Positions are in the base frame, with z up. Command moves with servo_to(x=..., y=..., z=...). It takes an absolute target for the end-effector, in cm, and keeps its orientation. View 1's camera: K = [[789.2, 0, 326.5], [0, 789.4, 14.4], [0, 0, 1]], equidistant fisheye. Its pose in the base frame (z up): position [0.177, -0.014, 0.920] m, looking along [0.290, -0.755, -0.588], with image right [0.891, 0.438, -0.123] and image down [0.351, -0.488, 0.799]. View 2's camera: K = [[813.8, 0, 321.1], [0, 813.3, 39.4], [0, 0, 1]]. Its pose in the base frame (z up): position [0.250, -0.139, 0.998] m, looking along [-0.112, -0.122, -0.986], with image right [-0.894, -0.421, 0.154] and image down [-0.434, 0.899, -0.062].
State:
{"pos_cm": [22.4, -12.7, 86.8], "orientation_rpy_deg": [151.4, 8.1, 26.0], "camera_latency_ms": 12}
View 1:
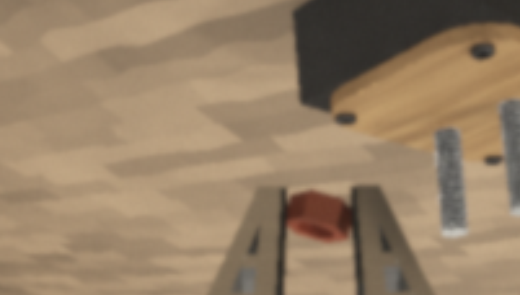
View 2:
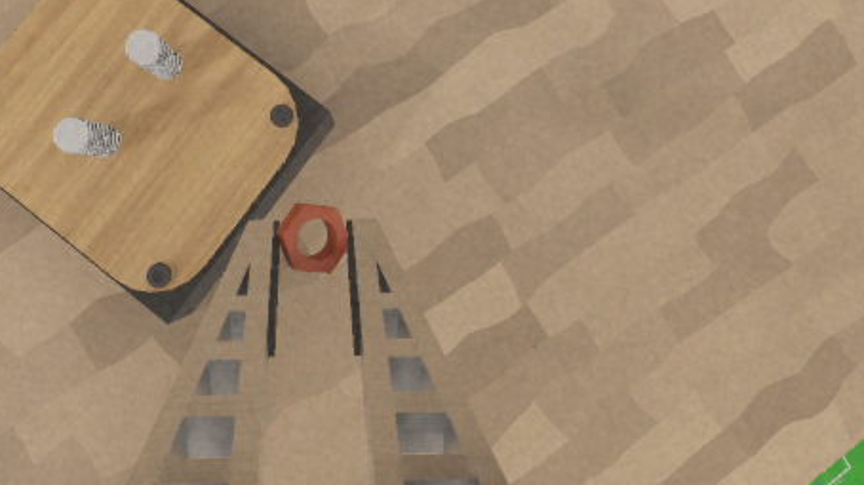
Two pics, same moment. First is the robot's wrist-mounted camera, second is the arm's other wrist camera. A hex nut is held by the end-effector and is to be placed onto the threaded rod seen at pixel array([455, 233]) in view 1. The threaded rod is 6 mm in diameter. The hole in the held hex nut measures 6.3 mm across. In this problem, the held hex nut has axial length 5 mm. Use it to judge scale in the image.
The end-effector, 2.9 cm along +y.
servo_to(x=22.4, y=-9.8, z=86.8)
